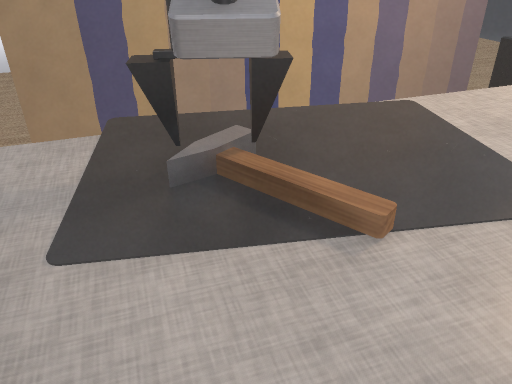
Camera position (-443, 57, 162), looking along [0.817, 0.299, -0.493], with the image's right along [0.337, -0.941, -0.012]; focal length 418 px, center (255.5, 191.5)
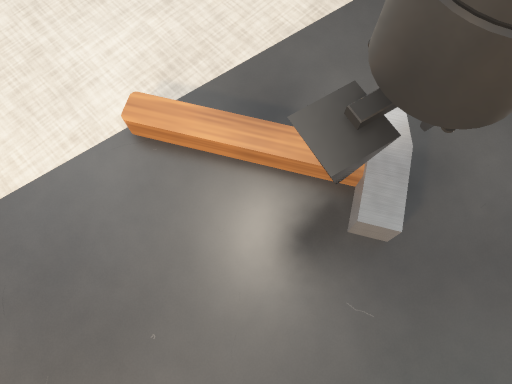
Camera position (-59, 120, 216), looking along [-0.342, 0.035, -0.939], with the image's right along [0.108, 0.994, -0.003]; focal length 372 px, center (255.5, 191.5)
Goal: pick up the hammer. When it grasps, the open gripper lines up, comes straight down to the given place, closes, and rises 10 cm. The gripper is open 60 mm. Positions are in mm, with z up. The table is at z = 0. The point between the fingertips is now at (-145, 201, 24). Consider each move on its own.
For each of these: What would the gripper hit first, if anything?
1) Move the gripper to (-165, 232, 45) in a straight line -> Nothing
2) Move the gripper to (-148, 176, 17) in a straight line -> The hammer
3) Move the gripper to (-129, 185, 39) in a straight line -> Nothing
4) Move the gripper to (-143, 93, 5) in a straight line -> The hammer
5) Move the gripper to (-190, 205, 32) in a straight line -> Nothing
